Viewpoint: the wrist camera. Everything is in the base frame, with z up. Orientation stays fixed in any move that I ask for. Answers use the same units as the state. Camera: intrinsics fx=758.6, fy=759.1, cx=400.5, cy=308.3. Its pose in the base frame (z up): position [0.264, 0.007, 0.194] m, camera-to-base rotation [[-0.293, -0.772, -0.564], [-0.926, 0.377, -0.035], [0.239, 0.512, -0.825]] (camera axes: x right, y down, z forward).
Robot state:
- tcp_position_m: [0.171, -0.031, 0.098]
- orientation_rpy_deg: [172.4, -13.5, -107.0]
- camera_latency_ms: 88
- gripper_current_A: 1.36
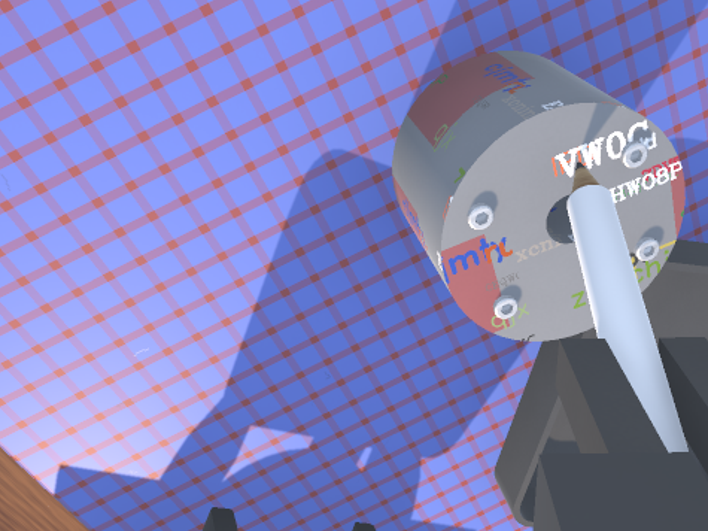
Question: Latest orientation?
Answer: [172.4, -13.5, -107.0]

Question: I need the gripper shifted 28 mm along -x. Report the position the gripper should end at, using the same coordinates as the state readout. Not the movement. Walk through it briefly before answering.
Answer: Now at [0.171, -0.031, 0.098]
Move by [-0.028, 0.000, 0.000]
x: 0.171 - 0.028 = 0.143
y: -0.031 + 0.000 = -0.031
z: 0.098 + 0.000 = 0.098
=> [0.143, -0.031, 0.098]
